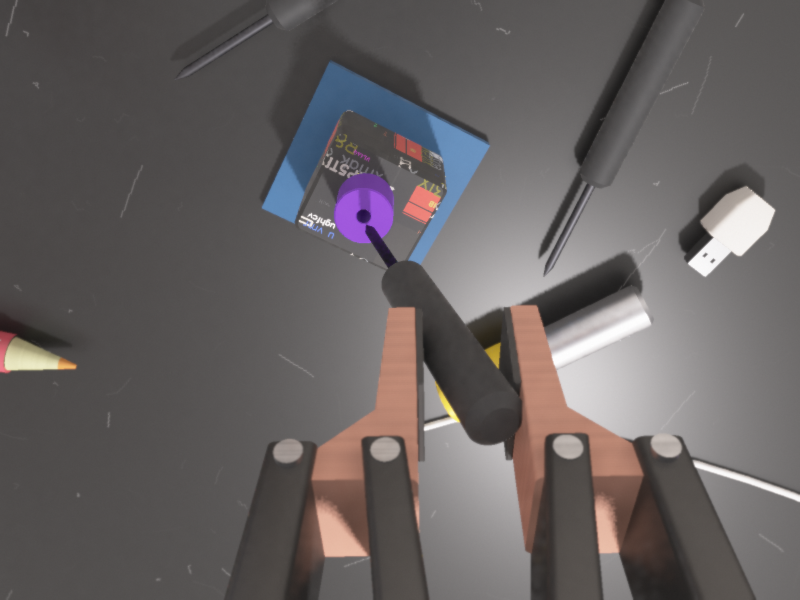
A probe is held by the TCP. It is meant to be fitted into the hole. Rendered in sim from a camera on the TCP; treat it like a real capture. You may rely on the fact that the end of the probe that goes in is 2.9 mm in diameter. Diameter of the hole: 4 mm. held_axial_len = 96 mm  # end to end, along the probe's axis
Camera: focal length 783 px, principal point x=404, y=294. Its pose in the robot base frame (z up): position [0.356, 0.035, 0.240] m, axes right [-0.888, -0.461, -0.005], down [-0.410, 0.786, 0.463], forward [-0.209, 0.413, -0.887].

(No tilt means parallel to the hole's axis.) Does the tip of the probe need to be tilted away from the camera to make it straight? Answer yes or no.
no

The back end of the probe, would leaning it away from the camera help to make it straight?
Yes

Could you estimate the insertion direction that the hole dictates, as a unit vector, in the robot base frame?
[0.00, 0.00, -1.00]
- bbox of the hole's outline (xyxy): [356, 209, 370, 223]
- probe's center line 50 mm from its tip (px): x=420, y=306
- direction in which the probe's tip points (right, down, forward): [-0.28, -0.43, 0.86]
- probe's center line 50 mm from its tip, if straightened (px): x=355, y=313
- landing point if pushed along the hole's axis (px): x=366, y=225
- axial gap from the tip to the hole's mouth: 0.2 mm
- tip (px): x=366, y=225

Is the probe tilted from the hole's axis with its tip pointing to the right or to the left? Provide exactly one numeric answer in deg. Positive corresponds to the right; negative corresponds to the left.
-16.0

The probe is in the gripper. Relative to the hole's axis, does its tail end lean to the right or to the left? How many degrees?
right, 16.0 degrees

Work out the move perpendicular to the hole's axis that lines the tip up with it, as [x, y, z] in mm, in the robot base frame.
[1.9, -1.9, 0.0]

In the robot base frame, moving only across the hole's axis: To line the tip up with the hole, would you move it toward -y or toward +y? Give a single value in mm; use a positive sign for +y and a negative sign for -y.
-1.9
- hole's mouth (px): x=363, y=216

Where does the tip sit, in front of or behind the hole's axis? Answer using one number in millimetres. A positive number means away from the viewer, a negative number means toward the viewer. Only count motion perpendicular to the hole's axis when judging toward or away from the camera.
2.4

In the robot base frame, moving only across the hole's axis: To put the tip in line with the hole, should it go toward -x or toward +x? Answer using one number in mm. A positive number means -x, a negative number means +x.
-1.9
